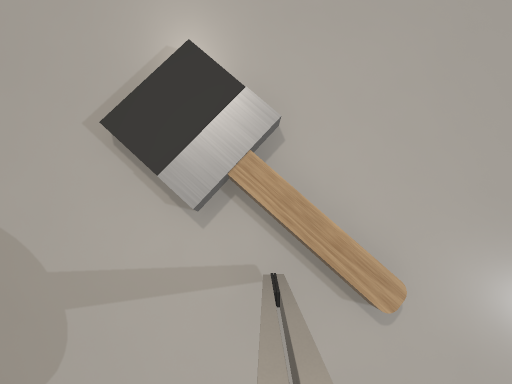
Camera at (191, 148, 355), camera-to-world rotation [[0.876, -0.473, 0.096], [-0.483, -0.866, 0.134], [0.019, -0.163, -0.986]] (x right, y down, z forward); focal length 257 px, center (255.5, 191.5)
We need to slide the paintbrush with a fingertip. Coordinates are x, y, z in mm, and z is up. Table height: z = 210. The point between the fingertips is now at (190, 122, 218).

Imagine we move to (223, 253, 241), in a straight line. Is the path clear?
Yes
